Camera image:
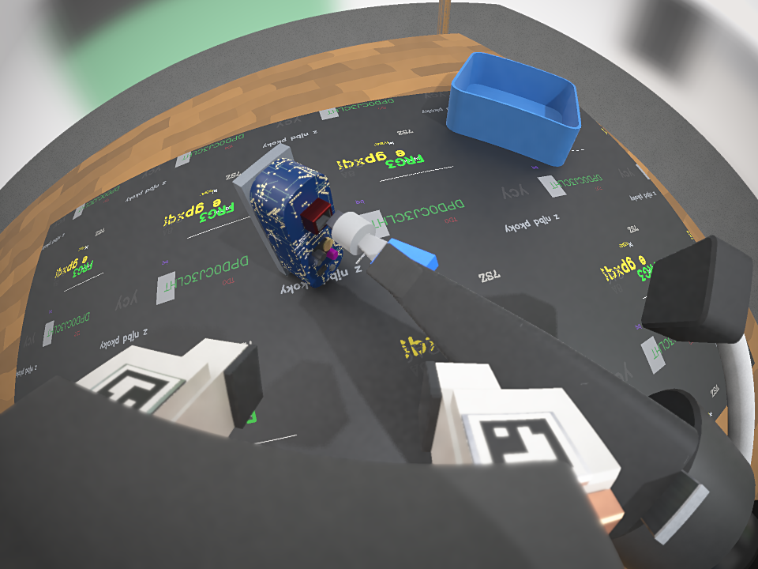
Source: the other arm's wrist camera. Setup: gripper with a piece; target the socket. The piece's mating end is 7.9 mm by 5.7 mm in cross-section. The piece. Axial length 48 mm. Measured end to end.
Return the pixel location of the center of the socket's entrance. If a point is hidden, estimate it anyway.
[324, 220]
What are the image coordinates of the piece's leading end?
[334, 219]
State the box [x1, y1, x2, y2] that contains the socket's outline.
[316, 209, 331, 230]
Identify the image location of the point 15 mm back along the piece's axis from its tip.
[357, 235]
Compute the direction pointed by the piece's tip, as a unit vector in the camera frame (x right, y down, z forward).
[-0.72, -0.55, 0.43]
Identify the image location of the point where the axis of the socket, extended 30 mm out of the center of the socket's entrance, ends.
[378, 251]
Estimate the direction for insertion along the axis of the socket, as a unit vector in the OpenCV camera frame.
[-0.81, -0.50, 0.29]
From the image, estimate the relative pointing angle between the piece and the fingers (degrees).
6
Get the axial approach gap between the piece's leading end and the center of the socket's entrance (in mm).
6
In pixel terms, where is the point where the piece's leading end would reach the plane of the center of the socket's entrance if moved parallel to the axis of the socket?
[323, 213]
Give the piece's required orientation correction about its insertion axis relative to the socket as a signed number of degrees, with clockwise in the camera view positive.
16°
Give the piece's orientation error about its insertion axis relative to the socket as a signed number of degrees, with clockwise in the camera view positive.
-16°
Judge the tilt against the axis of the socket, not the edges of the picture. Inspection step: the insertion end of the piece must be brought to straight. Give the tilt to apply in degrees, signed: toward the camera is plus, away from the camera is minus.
9°
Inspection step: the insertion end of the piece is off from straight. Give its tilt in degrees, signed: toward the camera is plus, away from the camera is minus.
-9°
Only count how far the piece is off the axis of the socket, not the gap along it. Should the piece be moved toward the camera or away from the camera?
away from the camera
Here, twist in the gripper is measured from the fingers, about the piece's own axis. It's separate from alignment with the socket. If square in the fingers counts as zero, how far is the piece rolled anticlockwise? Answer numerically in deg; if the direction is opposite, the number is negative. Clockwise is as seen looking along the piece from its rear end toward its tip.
-10
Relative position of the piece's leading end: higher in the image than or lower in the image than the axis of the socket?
Higher
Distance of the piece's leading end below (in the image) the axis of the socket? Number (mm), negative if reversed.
-2
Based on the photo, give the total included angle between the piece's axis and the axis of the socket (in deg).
10
